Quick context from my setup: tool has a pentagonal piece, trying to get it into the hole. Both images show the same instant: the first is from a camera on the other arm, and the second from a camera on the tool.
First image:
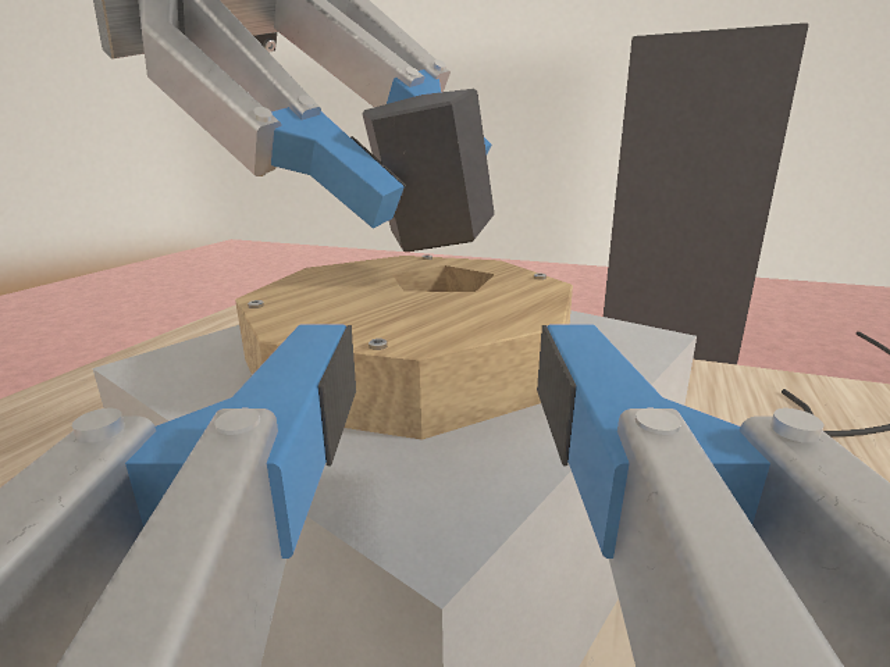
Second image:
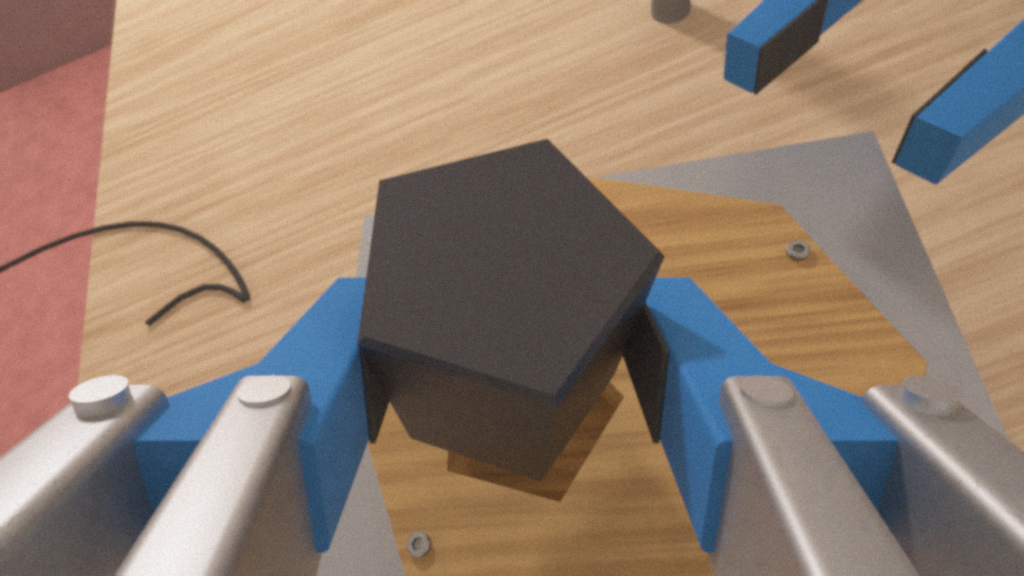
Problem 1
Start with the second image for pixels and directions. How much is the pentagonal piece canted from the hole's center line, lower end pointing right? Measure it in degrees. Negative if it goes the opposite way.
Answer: -14
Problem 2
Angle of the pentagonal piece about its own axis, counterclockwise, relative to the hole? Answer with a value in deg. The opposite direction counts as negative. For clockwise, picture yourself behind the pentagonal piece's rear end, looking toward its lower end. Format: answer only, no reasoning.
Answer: -1
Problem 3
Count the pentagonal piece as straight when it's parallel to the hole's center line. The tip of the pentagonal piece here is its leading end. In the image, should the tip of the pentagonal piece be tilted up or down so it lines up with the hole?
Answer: down
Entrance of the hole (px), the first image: x=442, y=278
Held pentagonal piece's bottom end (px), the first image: x=441, y=231
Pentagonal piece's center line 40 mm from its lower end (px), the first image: x=416, y=104
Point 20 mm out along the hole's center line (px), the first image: x=441, y=220
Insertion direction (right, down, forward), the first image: [0.01, 0.93, 0.36]
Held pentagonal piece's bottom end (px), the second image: x=504, y=375
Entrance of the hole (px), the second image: x=525, y=406
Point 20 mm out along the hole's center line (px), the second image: x=499, y=368
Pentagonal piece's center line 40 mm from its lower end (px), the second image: x=501, y=255
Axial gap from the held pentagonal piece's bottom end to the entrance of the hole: 16.5 mm
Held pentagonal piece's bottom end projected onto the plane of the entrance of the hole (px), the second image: x=525, y=405
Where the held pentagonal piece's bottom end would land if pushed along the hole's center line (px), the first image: x=442, y=278
